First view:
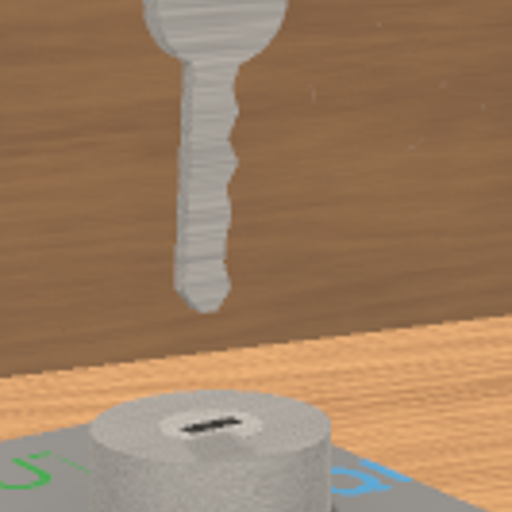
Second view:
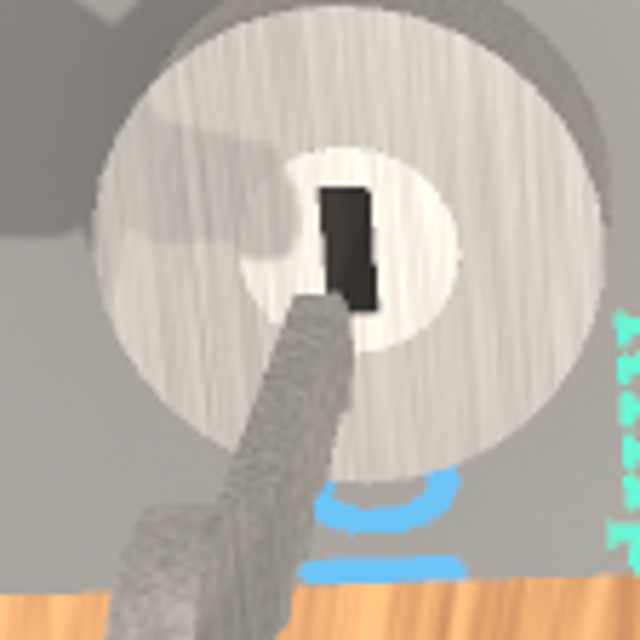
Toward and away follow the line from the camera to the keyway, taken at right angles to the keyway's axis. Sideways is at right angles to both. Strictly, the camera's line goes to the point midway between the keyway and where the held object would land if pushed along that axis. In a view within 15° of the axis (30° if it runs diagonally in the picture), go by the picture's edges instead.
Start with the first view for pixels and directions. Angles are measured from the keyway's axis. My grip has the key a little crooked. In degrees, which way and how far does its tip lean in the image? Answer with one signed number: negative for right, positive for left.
2°

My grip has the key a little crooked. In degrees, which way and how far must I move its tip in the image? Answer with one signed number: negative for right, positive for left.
-2°

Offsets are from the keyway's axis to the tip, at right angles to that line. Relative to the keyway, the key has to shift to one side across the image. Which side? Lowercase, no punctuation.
right

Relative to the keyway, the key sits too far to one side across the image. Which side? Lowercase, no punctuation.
left

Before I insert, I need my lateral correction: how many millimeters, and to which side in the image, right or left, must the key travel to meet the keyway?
1.0 mm, right
